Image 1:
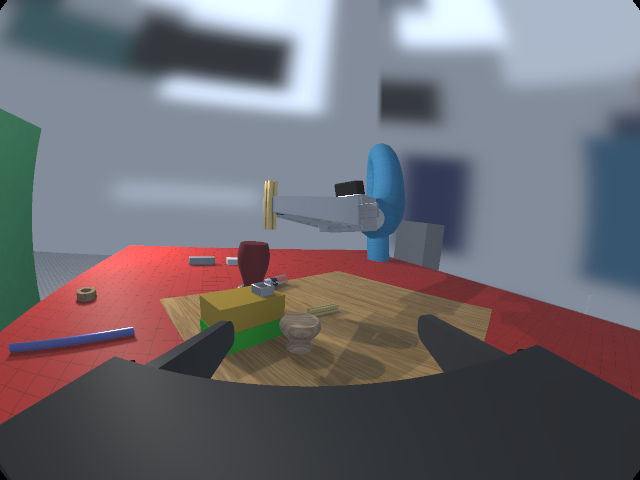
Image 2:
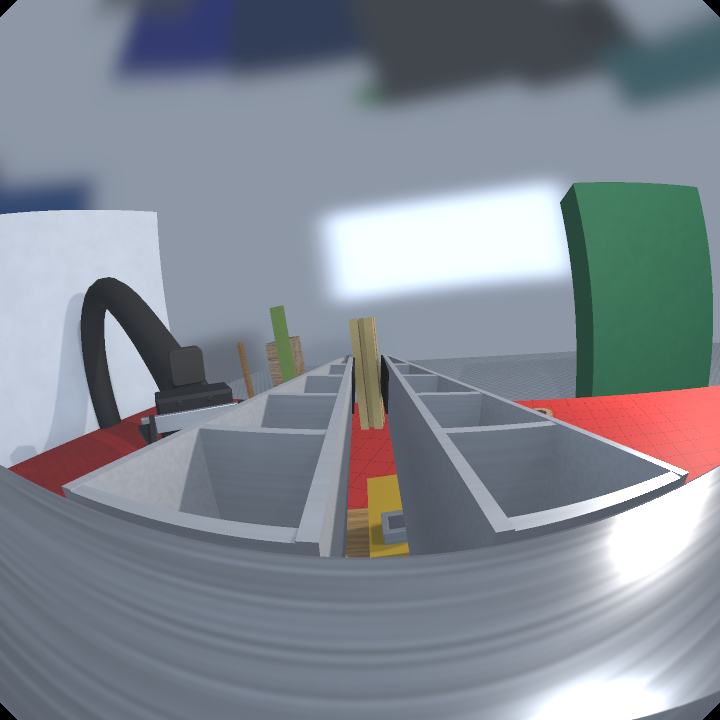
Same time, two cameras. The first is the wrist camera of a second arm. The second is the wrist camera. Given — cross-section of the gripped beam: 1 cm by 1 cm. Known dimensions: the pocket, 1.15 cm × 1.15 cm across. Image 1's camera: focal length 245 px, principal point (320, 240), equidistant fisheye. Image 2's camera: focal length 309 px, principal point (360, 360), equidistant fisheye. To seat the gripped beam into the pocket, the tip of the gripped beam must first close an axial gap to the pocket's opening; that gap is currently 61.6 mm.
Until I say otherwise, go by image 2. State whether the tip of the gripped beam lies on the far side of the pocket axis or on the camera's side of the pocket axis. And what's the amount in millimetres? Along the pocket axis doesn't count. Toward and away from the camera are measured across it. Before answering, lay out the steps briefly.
Image 2: leading end at (373, 425), pocket at (398, 520)
Image 1: leading end at (269, 229), pocket at (263, 284)
Let g be the gap along the axis, d the offset away from image 2's camera, and s the offset to the right in image 2
s ≈ -6.2 mm
In image 2 it looks 46.0 mm out along the axis: 0.75 g + 0.66 d + 0.01 s = 46.0
In image 1 it looks 57.4 mm out along the axis: 0.95 g - 0.19 d + 0.24 s = 57.4
Solving: g = 61.9 mm, d = -0.5 mm
So: 0.5 mm to the camera's side

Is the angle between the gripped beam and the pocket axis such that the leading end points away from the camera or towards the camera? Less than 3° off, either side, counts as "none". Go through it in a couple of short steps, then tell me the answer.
If it were straight, the gripped beam would be seen about 67° from end-on
It's seen about 68° from end-on
Its back end leans 68 - 67 = 1° away from the camera, so its leading end points towards the camera
So: none

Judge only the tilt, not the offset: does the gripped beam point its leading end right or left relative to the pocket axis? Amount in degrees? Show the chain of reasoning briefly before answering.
Leading end at (373, 425)
50 mm back along its center line: (362, 319)
If it were straight, that would be at (357, 320)
The difference has a component of 5.0 px right
At about 2.26 px/mm, that's 5.0 / 2.26 = 2.2 mm
Its back end leans asin(2.2 / 50) = 3° that way, so its leading end points left
So: 3° left

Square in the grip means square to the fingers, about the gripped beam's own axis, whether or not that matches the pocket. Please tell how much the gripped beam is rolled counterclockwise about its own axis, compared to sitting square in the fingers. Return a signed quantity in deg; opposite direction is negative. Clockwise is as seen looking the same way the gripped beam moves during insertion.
-10

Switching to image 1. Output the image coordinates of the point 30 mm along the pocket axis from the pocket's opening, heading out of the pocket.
(264, 258)

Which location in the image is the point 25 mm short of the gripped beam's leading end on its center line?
(270, 205)

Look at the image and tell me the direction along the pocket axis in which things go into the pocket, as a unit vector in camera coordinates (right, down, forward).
[-0.08, 0.99, 0.11]

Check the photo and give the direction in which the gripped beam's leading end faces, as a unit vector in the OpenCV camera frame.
[-0.04, 0.99, 0.10]

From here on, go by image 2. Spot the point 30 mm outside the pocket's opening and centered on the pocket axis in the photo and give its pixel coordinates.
(393, 477)

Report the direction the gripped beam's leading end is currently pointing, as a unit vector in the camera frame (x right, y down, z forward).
[0.11, 0.98, 0.17]

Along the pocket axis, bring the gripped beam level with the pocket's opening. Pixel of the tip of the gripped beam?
(387, 522)

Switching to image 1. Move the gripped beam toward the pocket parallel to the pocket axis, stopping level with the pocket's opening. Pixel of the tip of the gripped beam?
(266, 286)

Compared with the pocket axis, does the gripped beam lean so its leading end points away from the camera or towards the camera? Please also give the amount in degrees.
1° towards
